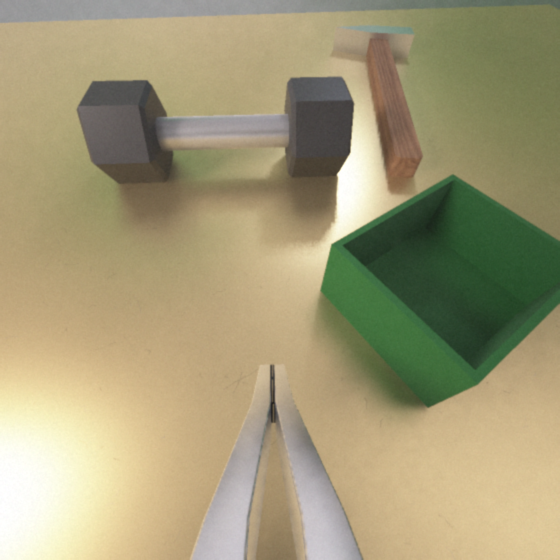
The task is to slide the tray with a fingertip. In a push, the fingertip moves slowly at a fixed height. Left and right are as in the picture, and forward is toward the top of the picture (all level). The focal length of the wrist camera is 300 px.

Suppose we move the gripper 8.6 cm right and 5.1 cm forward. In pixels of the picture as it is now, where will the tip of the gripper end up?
(431, 286)

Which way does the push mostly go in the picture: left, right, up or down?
right

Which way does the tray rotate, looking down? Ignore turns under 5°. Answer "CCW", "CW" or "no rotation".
no rotation
